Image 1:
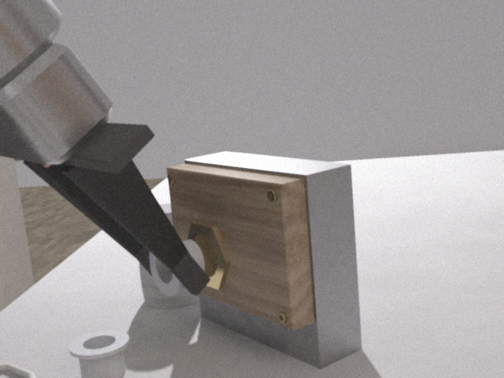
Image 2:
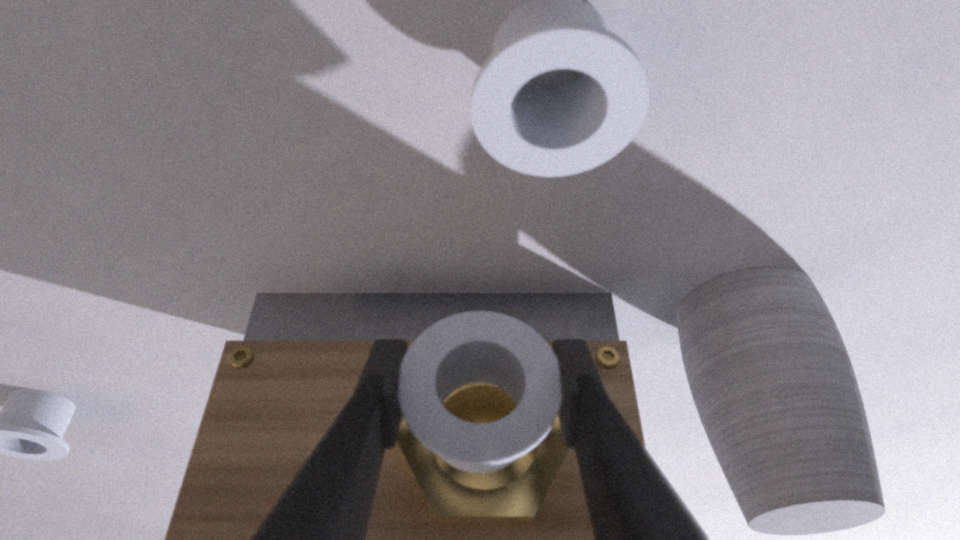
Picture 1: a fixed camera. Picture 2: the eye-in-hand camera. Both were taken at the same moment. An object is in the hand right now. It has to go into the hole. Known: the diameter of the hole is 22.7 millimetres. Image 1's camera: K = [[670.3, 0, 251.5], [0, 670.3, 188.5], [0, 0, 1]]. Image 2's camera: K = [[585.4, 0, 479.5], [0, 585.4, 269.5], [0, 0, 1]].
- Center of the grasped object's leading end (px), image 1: (192, 260)
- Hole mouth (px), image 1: (204, 255)
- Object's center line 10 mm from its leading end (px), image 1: (176, 264)
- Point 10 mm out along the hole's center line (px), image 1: (188, 260)
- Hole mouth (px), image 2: (484, 434)
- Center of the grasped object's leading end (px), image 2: (479, 418)
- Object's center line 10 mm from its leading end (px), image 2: (479, 397)
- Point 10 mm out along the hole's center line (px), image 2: (484, 414)
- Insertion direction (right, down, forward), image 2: [0.00, 0.61, 0.79]
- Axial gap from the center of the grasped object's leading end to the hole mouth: 8 mm
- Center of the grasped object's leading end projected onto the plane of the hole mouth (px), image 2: (479, 434)
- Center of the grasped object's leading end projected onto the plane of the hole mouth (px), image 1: (205, 256)
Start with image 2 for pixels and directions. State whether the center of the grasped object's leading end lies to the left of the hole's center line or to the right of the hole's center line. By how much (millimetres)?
1 mm left
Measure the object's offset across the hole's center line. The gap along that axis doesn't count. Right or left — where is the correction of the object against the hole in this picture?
Right
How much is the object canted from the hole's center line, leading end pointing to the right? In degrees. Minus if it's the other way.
-1
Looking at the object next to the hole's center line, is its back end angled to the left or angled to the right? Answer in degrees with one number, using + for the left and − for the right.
-1
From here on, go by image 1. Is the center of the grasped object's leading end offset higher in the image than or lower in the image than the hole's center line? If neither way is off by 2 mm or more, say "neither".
neither
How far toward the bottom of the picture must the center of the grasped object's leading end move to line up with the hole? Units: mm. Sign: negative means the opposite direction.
0
